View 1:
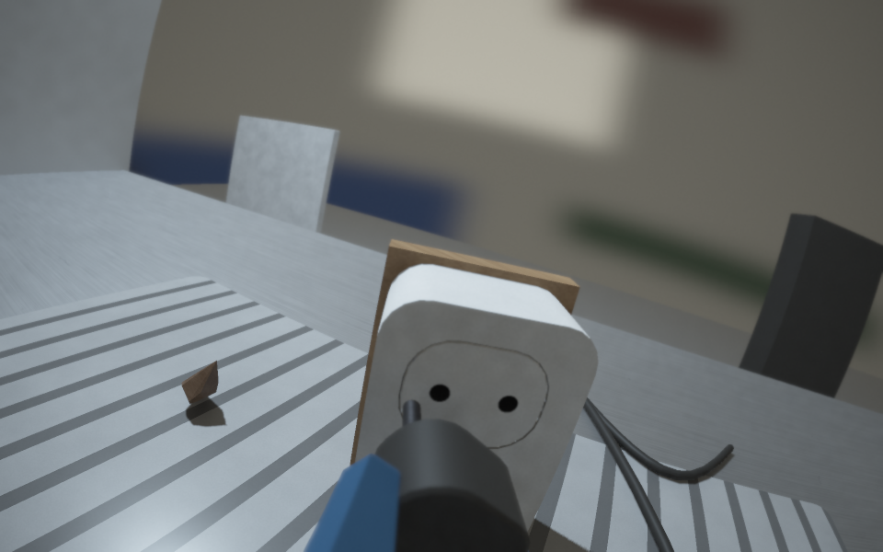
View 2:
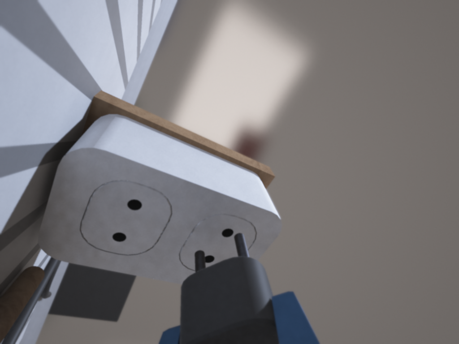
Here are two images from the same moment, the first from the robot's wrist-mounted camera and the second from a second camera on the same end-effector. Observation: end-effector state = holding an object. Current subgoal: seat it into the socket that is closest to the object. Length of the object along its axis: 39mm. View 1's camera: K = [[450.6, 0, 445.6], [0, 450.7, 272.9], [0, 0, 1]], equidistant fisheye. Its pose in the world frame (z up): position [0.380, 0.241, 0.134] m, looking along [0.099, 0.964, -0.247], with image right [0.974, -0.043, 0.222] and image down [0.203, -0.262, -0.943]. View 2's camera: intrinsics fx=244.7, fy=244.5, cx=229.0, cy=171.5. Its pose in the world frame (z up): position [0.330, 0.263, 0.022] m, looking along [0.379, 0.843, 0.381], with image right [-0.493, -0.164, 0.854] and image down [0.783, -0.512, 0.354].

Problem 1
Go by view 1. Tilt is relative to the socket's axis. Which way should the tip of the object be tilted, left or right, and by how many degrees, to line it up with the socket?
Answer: Right, 2.1 degrees

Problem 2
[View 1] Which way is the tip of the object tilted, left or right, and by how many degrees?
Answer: Left, 2.1 degrees

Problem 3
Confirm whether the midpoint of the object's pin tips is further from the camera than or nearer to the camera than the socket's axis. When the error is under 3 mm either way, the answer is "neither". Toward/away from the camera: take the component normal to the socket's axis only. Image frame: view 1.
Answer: neither

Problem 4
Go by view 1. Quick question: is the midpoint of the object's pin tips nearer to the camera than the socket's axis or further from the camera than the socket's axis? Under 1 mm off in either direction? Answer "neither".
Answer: further

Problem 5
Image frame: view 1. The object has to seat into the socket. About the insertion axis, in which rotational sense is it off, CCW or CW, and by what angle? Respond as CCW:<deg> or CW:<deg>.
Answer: CW:35.0

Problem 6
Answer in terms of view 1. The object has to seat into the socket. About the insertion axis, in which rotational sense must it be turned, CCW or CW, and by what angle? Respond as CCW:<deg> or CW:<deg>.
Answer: CCW:35.0
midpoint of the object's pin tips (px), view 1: (437, 428)
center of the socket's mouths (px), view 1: (474, 399)
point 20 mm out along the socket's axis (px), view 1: (482, 443)
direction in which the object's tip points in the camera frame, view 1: [-0.08, -0.27, 0.96]
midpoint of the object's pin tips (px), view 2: (219, 244)
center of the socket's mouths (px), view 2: (218, 246)
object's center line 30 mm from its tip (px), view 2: (228, 315)
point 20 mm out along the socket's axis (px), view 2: (224, 283)
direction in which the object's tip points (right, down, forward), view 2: [-0.15, -0.54, 0.83]
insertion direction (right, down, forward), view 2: [-0.16, -0.51, 0.84]
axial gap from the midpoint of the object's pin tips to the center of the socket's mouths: 8.4 mm
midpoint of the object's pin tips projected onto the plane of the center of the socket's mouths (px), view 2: (216, 230)
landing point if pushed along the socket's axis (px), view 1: (436, 410)
